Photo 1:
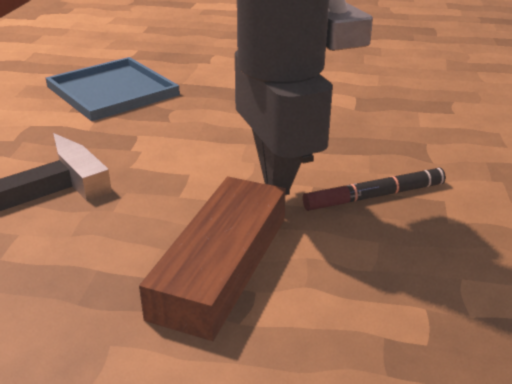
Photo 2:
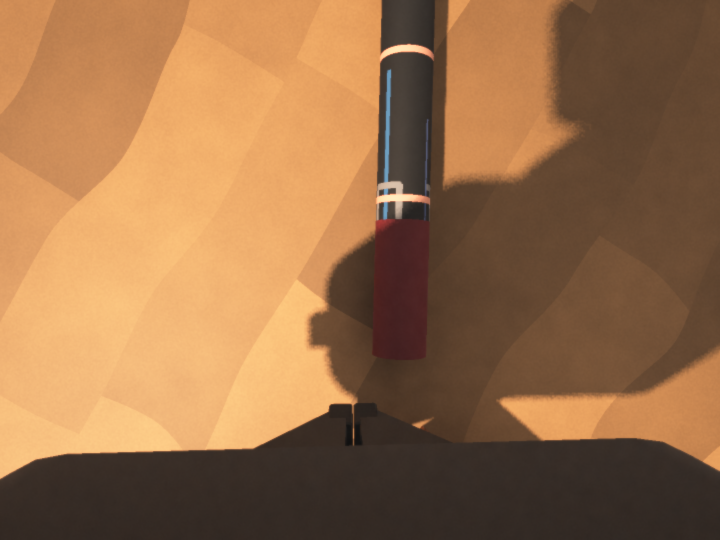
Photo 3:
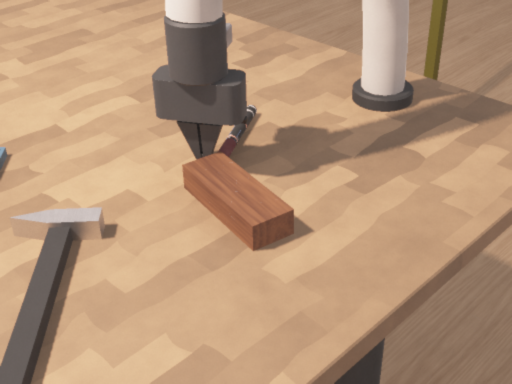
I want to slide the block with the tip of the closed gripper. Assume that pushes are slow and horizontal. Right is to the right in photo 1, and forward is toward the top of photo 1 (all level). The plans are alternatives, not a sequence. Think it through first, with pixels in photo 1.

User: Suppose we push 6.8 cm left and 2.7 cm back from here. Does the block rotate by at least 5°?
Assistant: Center of mass: (221, 248)
Path: (277, 193) to (198, 210)
Looking along the push, its line passes 5.9 cm right of the center of mass.
Pushing on the right turns it counterclockwise.
Answer: Yes.

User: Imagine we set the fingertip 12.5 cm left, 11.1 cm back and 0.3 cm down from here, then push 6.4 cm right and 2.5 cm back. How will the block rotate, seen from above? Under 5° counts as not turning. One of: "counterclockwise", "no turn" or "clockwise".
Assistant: Center of mass: (221, 248)
Path: (113, 278) to (197, 301)
Looking along the push, its line passes 5.5 cm right of the center of mass.
Pushing on the right turns it counterclockwise.
Answer: counterclockwise

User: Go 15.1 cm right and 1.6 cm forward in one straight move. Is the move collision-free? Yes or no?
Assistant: Path of the gripper's tip: (277, 193) to (441, 184)
Height above the table: 1.4 cm to 1.4 cm
After 1.3 cm, a finger hits the marker at (304, 193).
Answer: No
